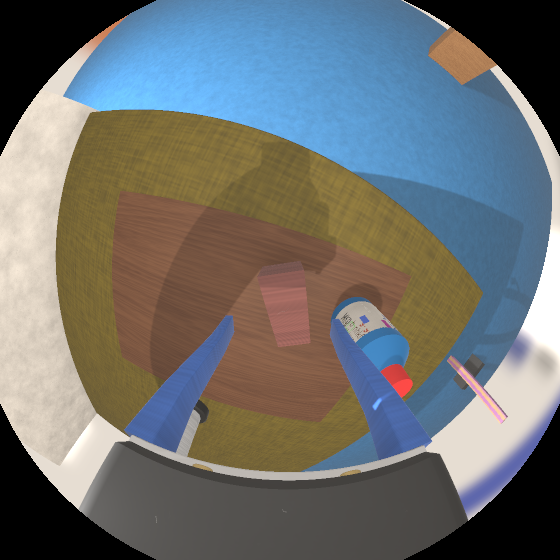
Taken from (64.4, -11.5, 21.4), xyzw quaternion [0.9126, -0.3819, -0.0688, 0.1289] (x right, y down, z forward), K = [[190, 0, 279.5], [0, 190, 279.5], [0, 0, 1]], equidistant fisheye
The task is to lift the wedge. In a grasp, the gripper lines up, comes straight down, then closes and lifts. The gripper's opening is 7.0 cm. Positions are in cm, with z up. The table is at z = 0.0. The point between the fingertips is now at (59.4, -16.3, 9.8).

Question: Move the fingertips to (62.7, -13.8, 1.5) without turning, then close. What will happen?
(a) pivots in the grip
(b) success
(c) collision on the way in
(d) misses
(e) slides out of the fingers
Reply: d
